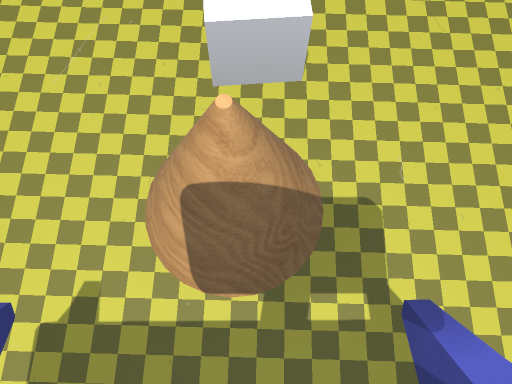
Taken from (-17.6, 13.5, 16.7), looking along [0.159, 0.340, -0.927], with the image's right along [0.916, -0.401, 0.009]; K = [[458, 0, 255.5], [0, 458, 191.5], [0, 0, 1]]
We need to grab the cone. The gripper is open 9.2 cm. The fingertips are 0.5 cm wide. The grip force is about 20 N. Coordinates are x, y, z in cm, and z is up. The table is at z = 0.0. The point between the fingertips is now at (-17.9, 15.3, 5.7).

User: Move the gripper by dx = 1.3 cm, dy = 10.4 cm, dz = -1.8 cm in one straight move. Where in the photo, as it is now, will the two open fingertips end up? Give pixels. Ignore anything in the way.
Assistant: (8, 24) and (268, 25)

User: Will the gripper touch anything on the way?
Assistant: Yes

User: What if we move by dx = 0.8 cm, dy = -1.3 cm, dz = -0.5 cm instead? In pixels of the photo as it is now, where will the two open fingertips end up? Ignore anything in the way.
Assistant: (68, 349) and (450, 346)
